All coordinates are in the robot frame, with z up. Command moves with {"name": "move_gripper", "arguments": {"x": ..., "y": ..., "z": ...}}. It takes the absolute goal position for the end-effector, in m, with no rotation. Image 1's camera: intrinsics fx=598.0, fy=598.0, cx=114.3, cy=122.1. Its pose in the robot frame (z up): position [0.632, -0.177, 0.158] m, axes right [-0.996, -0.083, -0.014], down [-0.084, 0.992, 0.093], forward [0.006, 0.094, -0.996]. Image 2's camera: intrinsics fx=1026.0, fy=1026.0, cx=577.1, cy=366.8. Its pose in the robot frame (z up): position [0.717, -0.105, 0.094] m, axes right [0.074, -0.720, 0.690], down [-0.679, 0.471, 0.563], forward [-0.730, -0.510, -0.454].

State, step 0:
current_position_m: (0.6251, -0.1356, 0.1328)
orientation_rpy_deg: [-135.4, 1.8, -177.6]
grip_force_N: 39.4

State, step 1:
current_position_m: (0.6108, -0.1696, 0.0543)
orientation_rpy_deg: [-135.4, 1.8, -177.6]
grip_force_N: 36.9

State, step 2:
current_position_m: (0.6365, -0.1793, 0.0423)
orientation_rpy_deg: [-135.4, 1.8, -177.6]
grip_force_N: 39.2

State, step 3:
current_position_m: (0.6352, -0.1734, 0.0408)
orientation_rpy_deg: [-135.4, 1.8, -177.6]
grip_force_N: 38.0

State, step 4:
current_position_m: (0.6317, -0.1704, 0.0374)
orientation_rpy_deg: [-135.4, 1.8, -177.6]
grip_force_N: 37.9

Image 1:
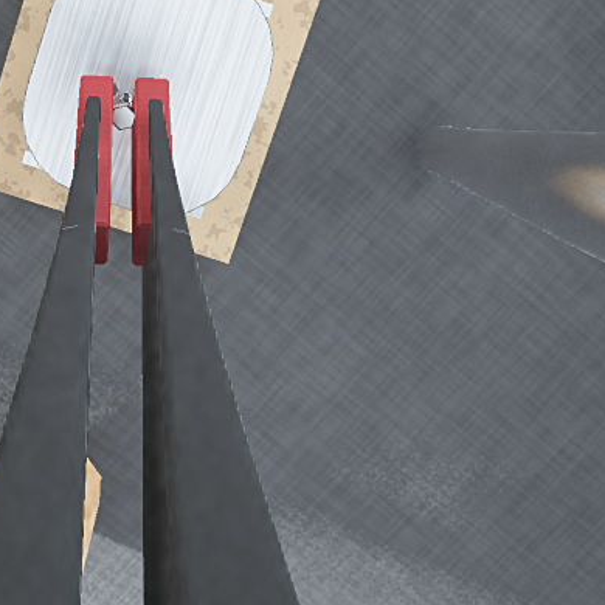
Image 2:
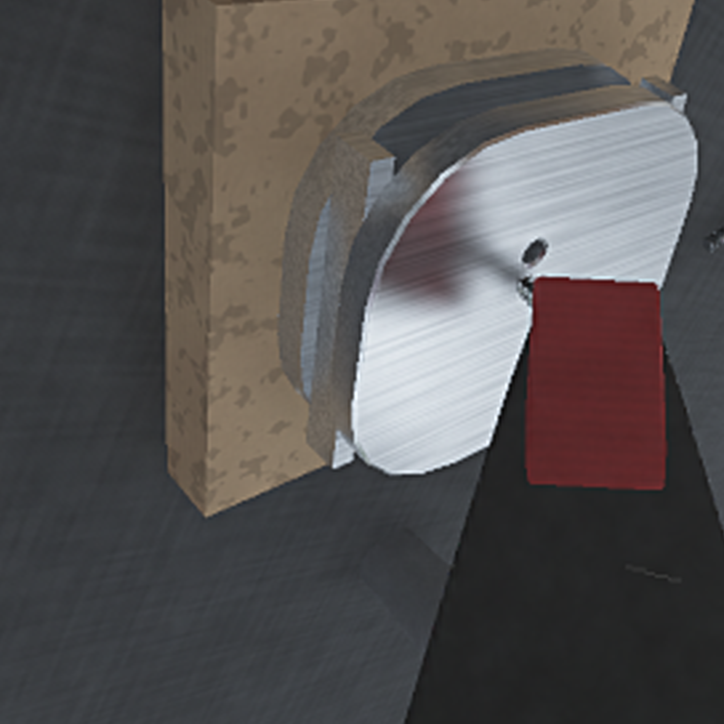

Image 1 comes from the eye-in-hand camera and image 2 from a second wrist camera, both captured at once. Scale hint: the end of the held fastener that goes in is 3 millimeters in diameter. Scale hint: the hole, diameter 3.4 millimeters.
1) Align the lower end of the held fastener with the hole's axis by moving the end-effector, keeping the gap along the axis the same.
{"name": "move_gripper", "arguments": {"x": 0.6356, "y": -0.1721, "z": 0.0374}}
